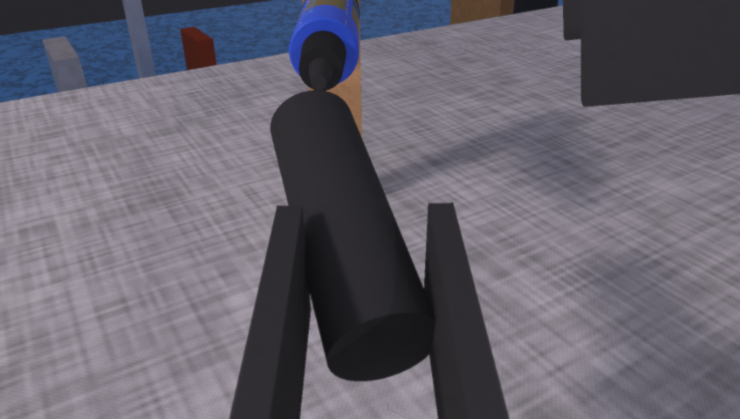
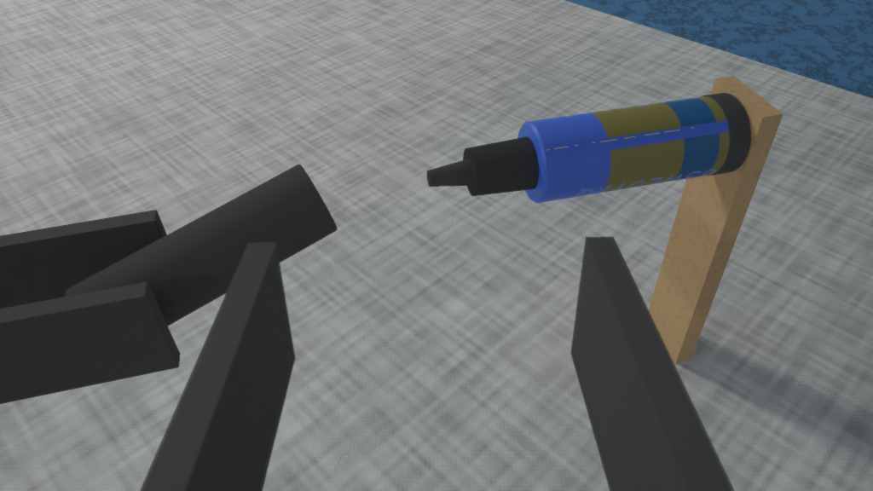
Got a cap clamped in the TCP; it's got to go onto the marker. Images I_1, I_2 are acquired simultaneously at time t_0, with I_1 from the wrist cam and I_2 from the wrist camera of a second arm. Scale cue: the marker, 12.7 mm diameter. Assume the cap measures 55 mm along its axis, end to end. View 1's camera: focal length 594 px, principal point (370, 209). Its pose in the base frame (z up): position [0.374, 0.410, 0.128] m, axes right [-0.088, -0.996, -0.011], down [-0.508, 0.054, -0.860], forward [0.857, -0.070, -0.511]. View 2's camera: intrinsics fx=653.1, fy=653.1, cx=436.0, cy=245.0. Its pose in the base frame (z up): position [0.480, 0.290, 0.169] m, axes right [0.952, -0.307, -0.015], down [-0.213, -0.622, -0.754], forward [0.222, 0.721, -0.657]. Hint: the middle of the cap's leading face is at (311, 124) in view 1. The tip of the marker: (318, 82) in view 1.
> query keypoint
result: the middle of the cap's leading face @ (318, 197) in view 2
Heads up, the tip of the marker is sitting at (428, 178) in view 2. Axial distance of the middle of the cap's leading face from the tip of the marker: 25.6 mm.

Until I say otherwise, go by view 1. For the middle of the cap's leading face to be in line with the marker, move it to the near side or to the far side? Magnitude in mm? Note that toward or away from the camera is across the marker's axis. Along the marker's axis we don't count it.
0 mm

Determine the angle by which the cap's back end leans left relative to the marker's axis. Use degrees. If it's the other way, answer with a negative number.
-17

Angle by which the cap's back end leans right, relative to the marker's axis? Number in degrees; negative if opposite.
17

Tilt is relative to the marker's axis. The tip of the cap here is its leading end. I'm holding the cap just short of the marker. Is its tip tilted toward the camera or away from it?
Toward the camera.

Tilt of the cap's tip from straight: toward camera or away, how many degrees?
Toward, 11°
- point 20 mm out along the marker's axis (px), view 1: (313, 112)
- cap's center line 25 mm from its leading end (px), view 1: (338, 207)
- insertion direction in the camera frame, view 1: [-0.02, -0.51, 0.86]
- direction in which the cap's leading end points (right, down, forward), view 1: [-0.26, -0.69, 0.68]
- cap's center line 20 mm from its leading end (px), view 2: (239, 240)
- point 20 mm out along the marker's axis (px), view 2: (343, 191)
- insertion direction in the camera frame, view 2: [0.97, -0.17, 0.17]
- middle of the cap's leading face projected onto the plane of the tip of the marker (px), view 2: (428, 180)
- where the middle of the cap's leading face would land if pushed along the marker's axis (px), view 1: (318, 84)
